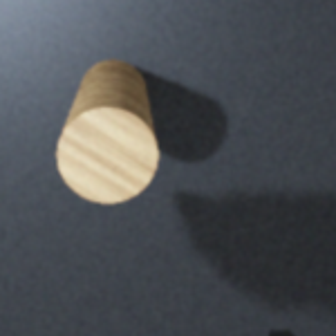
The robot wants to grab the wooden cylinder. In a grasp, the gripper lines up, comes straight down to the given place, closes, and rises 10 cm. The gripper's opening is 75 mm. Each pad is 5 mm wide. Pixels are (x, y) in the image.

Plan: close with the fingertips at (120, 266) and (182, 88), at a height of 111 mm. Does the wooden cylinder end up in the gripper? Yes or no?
No
